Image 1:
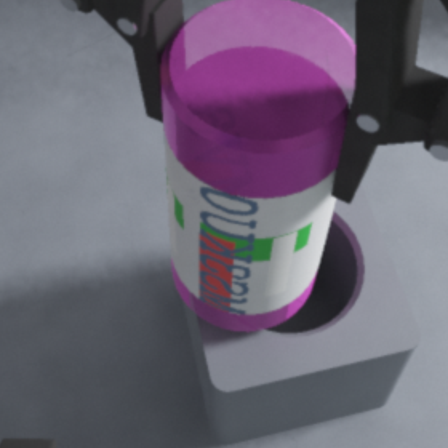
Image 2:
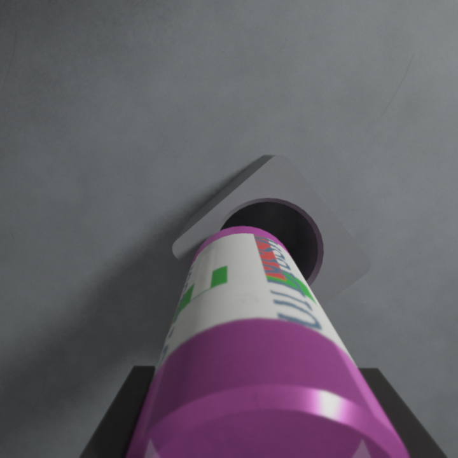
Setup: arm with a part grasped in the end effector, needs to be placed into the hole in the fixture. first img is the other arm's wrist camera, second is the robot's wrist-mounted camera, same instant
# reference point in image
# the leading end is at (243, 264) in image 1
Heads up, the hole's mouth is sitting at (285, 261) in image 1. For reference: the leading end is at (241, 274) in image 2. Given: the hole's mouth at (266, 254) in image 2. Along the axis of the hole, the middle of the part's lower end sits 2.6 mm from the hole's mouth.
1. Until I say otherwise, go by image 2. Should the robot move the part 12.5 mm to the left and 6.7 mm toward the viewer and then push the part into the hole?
No. That move goes the wrong way. Move the part 12.5 mm to the right and 6.7 mm toward the viewer. Then slide it straight in.
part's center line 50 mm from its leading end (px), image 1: (251, 181)
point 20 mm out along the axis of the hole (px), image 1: (290, 230)
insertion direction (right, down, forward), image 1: [-0.01, 0.62, 0.78]
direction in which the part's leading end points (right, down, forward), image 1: [-0.03, 0.62, 0.79]
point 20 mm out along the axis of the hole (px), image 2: (271, 270)
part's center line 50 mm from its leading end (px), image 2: (248, 337)
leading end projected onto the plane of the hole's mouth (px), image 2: (241, 272)
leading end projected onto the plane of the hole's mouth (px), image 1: (243, 268)
